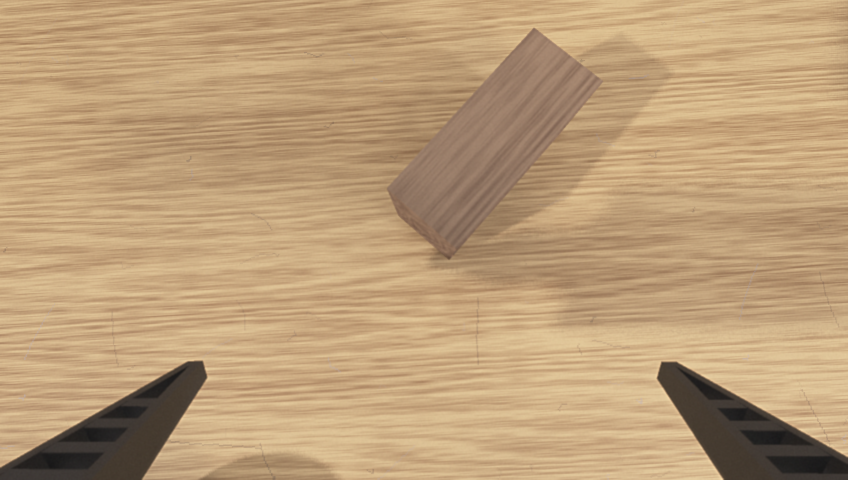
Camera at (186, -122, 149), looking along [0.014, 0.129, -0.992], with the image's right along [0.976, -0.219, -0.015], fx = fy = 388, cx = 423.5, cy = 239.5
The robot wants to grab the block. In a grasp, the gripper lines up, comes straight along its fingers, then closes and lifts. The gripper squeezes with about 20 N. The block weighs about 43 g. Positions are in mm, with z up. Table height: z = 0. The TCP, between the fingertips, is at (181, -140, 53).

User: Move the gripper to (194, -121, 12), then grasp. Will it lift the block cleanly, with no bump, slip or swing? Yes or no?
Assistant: No
